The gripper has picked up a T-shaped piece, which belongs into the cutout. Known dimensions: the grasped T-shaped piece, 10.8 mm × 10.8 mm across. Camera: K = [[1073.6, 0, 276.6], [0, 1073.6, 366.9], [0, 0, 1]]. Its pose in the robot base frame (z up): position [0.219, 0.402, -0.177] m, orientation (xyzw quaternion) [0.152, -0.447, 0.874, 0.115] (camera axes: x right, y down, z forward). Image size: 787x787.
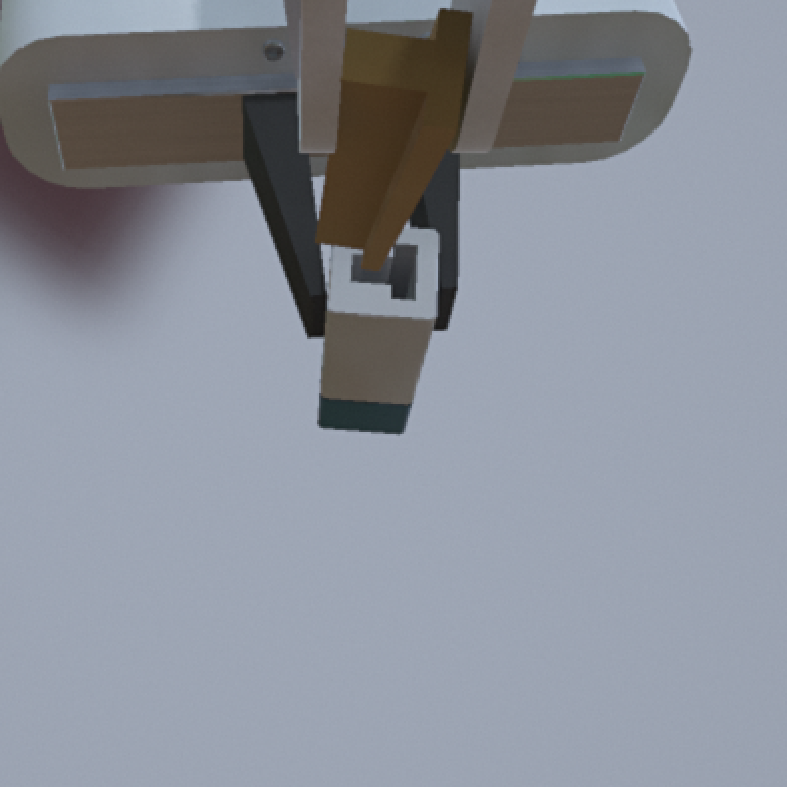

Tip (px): [350, 233]
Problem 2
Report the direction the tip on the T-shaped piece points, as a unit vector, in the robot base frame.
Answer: [0.13, -0.86, 0.50]
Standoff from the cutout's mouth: 31.5 mm
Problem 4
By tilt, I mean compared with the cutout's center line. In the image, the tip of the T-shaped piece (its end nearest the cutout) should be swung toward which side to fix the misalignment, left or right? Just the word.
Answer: right
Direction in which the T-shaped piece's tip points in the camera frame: [0.01, 0.07, 1.00]
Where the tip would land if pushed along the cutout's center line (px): [340, 325]
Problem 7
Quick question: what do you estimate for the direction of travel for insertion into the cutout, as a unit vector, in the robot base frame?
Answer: [0.00, -0.98, 0.18]
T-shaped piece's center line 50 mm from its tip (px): [378, 144]
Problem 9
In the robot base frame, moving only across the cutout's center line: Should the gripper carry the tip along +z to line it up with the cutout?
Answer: Yes
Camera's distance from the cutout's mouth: 20.6 cm
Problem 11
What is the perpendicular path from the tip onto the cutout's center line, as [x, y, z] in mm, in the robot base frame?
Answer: [-3.5, 2.5, 14.1]
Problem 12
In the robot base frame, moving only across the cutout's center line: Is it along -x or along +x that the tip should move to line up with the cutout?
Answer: -x
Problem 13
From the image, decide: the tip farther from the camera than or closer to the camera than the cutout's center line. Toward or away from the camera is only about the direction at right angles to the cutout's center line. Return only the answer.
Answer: Closer
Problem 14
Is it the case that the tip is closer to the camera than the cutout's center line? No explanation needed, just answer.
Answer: Yes
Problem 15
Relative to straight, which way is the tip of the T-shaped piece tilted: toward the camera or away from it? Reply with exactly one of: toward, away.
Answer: away
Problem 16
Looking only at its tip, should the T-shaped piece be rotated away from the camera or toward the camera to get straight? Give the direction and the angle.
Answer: Toward the camera, 21°
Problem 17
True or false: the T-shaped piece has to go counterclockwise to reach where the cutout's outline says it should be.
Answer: True.
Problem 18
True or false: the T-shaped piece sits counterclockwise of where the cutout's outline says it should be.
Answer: False.
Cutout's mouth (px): [384, 270]
